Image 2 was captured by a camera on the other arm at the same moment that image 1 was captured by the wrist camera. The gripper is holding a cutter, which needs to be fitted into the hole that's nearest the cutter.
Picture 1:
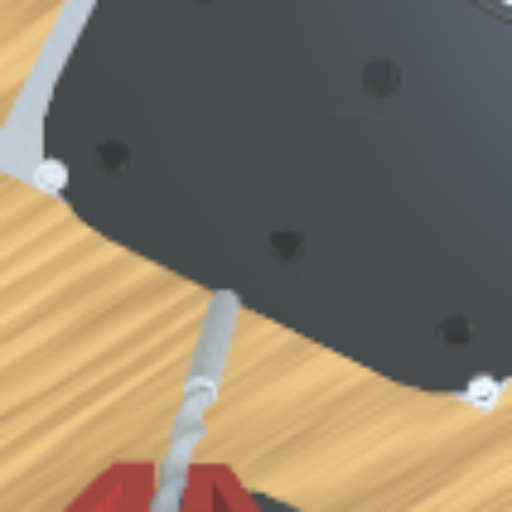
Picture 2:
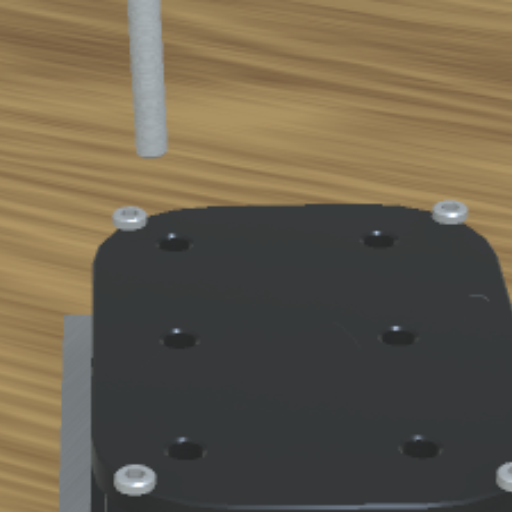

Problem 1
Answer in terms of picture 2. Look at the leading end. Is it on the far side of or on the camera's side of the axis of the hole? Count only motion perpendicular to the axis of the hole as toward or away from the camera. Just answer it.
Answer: Far side

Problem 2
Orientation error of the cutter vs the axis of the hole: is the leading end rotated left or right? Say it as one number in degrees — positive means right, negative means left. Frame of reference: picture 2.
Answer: +4.5

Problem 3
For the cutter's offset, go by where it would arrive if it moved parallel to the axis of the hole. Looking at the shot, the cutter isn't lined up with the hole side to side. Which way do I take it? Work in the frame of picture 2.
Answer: Right

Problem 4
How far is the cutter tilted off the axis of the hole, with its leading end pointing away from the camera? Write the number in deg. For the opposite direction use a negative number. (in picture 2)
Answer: -3.0

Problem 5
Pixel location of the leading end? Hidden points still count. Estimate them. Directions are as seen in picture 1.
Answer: (224, 302)

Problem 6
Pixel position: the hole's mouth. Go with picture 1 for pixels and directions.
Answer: (286, 245)

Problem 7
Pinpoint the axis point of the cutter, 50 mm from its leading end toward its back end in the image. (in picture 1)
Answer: (175, 480)

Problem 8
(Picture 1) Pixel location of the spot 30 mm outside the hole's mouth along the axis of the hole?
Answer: (288, 318)

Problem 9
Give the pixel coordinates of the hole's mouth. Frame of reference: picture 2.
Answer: (179, 338)

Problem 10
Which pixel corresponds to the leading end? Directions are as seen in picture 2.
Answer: (152, 153)

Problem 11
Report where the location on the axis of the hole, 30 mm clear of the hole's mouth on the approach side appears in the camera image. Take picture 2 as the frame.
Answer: (186, 132)

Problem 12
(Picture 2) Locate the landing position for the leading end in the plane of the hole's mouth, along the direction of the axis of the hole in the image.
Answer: (148, 313)

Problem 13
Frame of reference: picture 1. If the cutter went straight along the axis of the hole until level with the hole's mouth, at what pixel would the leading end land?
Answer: (228, 246)
